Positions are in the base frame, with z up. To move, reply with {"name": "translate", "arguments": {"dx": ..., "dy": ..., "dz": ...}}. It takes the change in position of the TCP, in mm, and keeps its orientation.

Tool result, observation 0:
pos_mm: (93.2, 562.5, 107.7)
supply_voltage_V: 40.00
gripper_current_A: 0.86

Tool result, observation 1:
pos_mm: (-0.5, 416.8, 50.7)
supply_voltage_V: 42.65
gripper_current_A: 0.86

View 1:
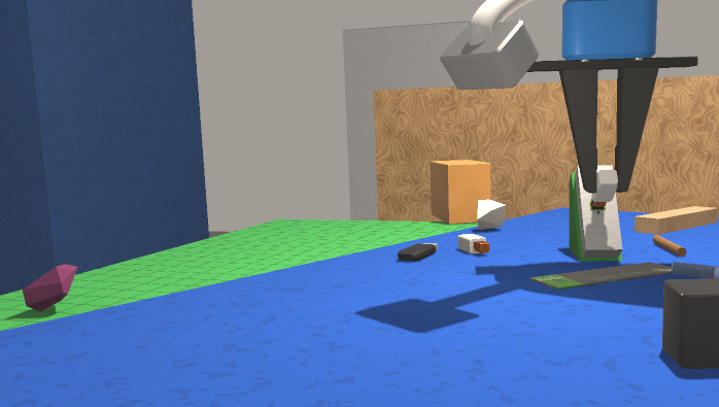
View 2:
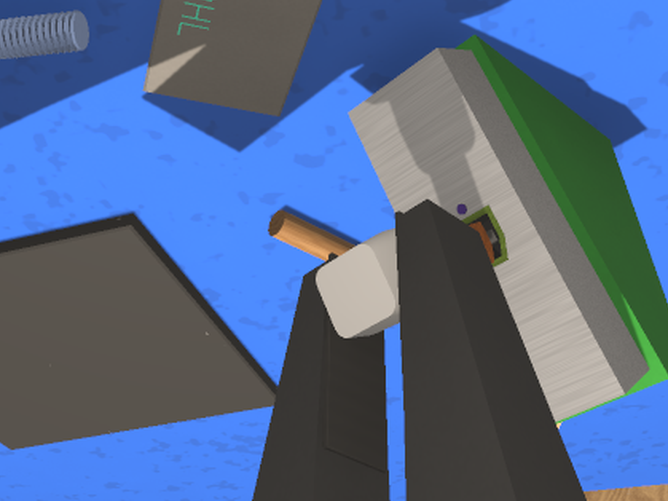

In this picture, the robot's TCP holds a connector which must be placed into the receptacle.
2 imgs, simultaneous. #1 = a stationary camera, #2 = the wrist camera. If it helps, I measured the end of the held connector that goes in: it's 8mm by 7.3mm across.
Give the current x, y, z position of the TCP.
(-0.5, 416.8, 50.7)

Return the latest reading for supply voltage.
42.65 V

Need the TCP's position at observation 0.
(93.2, 562.5, 107.7)
